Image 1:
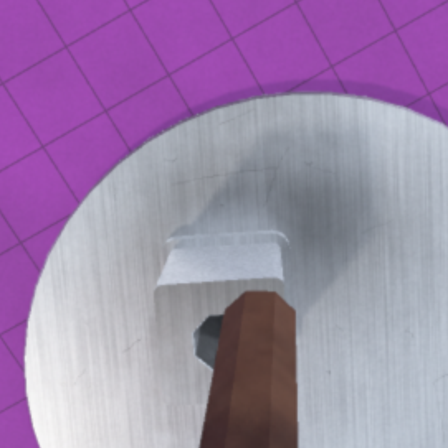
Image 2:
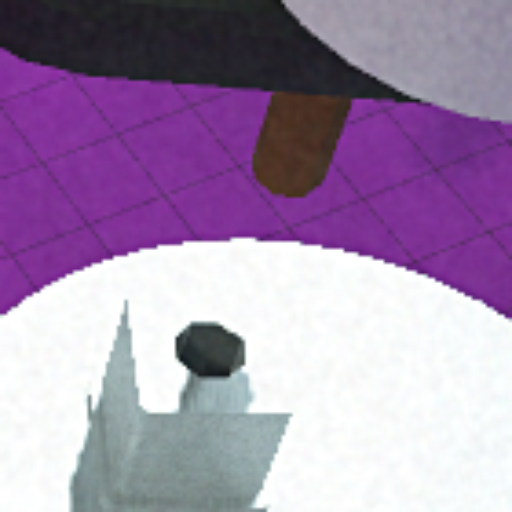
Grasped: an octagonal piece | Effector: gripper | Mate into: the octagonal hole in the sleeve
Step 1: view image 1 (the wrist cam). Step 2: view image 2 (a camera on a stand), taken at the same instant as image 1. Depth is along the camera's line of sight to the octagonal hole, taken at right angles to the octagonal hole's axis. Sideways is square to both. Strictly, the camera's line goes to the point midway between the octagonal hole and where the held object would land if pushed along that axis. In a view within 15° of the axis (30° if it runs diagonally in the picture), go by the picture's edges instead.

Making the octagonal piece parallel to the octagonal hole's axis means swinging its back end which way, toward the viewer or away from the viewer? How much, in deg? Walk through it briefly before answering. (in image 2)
If it were straight, the octagonal piece would be seen about 42° from end-on
It's seen about 37° from end-on
Its back end leans 42 - 37 = 5° toward the viewer, so its tip points away from the viewer
Final answer: 5° away

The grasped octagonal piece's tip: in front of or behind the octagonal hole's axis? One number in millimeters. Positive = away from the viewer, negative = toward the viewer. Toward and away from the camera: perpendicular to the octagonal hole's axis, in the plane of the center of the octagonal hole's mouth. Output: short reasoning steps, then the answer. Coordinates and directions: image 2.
Image 2: tip at (287,170), octagonal hole at (210,349)
Image 1: tip at (260,321), octagonal hole at (222,342)
Let g be the gap along the axis, d the offset away from image 2's camera, and s the offset to the right in image 2
s ≈ 2.1 mm
In image 2 it looks 28.8 mm out along the axis: 0.62 g + 0.78 d = 28.8
In image 1 it looks -3.5 mm out along the axis: 0.39 g - 0.9 d + 0.18 s = -3.5
Solving: g = 26.6 mm, d = 15.8 mm
Final answer: 15.8

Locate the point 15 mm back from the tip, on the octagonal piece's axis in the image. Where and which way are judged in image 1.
(255,374)

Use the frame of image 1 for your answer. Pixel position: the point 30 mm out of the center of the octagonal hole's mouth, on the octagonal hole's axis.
(212,424)

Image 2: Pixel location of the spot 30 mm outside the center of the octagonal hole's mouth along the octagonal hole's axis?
(252,227)

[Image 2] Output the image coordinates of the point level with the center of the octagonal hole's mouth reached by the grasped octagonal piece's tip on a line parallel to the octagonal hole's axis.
(249,279)

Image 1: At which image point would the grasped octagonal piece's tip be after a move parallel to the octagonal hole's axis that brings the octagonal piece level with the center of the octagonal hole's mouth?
(260,267)

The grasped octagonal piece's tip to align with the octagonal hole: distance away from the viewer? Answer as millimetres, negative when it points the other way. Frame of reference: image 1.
14.8
